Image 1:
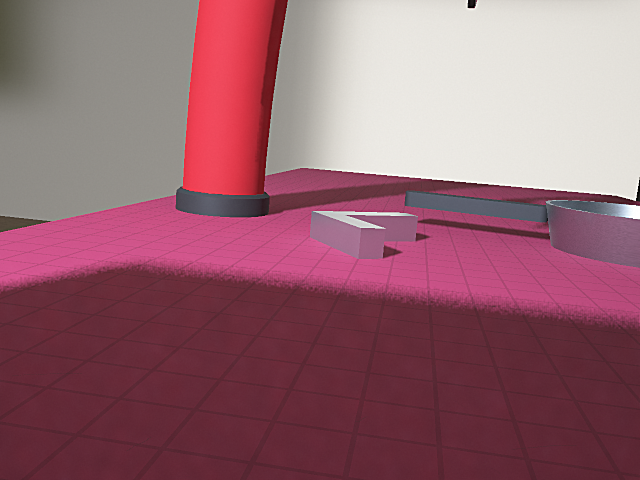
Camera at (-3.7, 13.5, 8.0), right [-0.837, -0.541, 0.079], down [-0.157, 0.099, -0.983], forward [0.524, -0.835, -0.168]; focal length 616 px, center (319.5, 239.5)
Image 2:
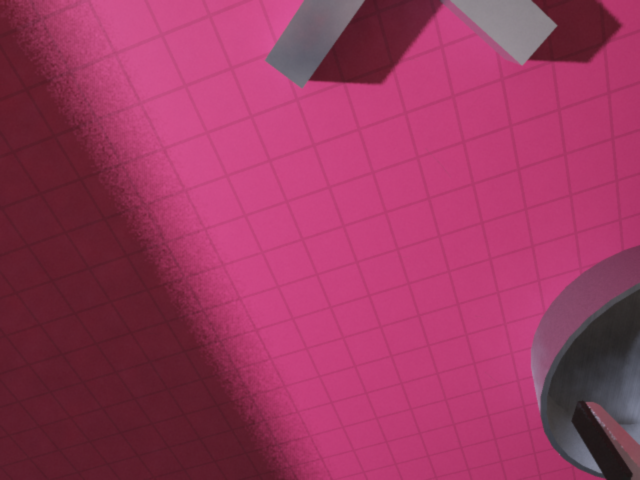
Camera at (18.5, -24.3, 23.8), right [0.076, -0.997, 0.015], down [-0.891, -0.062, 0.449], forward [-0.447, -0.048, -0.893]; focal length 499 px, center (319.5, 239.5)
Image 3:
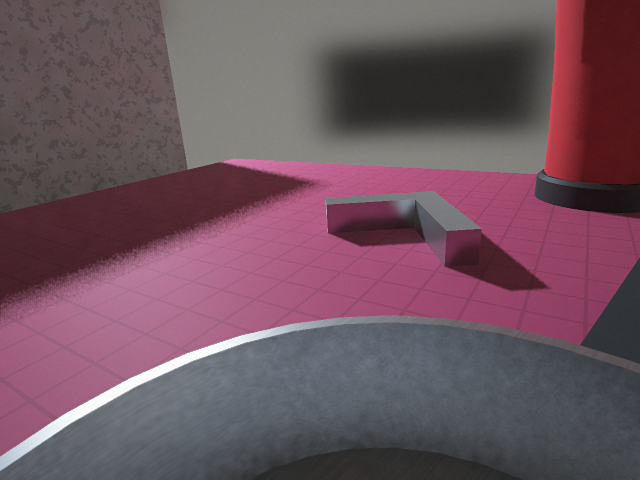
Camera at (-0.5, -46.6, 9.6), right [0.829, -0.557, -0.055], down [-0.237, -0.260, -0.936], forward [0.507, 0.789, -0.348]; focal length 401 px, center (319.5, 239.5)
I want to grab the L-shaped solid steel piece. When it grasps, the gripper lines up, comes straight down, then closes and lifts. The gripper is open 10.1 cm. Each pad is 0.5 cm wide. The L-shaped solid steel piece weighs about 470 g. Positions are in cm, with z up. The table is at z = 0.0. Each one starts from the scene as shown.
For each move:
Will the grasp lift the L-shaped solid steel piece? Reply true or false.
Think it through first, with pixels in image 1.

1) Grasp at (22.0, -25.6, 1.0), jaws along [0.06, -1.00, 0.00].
Open fingertips: (271, 233) and (338, 221)
Their height above the table: 1.0 cm
Way in: clear.
The fingers overlap it by 1.1 cm from their tips.
They meet a corner or a slope.
That's too steep for friction to hold.
Answer: false

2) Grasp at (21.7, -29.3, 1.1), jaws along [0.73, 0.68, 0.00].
Open fingertips: (274, 219) and (395, 226)
Their height above the table: 1.1 cm
Way in: a finger hits the L-shaped solid steel piece at (396, 214).
Answer: false

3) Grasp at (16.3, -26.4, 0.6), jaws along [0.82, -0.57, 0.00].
Open fingertips: (348, 230) and (414, 257)
Their height above the table: 0.6 cm
Way in: a finger hits the L-shaped solid steel piece at (347, 212).
Answer: false

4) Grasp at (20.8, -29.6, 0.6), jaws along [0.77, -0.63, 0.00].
Open fingertips: (327, 220) and (370, 241)
Their height above the table: 0.6 cm
Way in: clear.
The fingers overlap it by 1.5 cm from their tips.
Width at the pads: 1.9 cm
Once gripped, the pads press on it about 5° from head-on.
Weight: about 470 g
Center of mass: (359, 230), 1.7 cm horizontally from the middle of where it's gripped
The pads can hold that.
Answer: true

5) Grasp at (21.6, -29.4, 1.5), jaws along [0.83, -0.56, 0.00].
Open fingertips: (314, 209) and (367, 228)
Their height above the table: 1.5 cm
Way in: clear.
The fingers overlap it by 0.6 cm from their tips.
Width at the pads: 1.8 cm
Once gripped, the pads press on it head-on.
Weight: about 470 g
Center of mass: (359, 230), 1.7 cm horizontally from the middle of where it's gripped
The pads can hold that.
Answer: true

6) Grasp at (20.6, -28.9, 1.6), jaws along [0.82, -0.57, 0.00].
Open fingertips: (321, 209) and (375, 229)
Their height above the table: 1.6 cm
Way in: clear.
The fingers overlap it by 0.5 cm from their tips.
Width at the pads: 1.9 cm
Once gripped, the pads press on it head-on.
Weight: about 470 g
Center of mass: (359, 230), 1.7 cm horizontally from the middle of where it's gripped
The pads can hold that.
Answer: true
